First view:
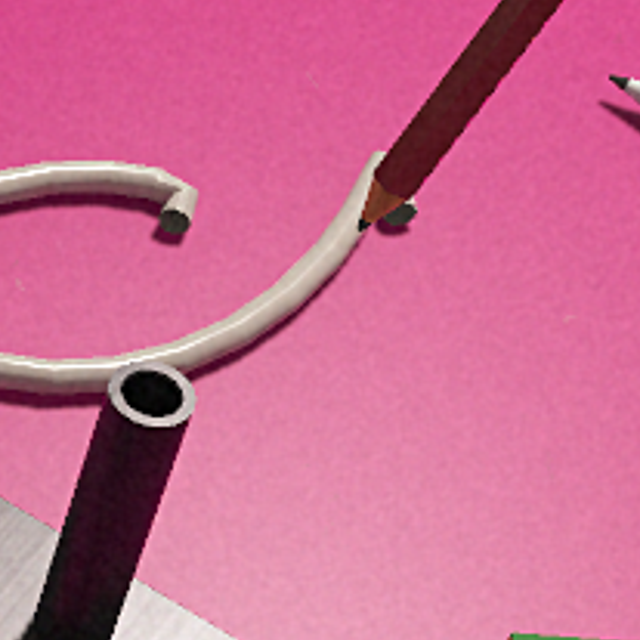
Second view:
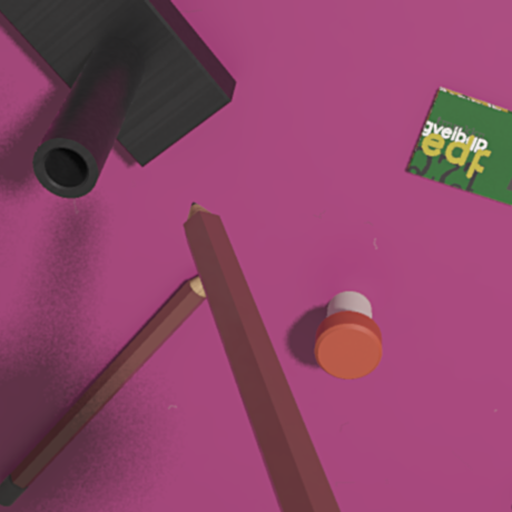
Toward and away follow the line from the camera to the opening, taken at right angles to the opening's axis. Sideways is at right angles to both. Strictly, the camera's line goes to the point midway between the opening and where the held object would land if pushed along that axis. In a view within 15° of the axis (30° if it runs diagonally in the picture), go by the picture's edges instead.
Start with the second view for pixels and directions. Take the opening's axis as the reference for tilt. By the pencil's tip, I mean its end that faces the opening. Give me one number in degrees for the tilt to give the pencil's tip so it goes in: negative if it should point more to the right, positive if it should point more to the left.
-15.5°
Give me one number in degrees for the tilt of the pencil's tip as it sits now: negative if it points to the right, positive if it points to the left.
+15.5°
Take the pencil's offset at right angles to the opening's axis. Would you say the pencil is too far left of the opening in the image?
No
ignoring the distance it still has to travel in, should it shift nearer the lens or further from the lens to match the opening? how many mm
further from the lens, 17.0 mm
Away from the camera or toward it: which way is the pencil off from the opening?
toward
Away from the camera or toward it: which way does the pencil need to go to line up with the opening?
away
